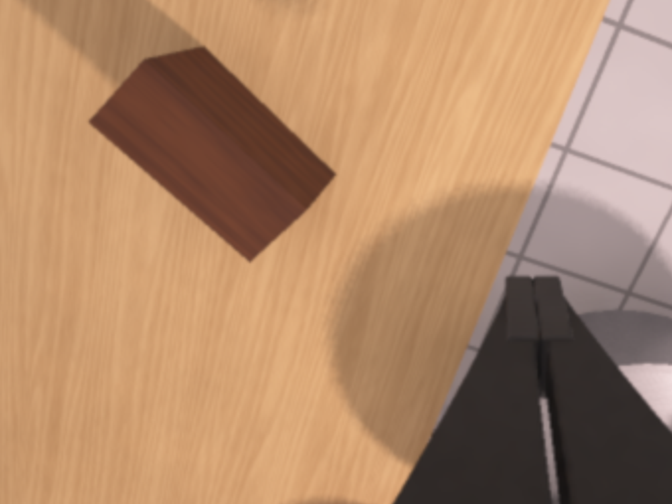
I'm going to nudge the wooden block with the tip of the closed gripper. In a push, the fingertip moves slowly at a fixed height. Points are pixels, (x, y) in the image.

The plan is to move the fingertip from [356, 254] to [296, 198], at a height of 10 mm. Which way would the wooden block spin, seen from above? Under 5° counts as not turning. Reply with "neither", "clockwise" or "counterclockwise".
neither
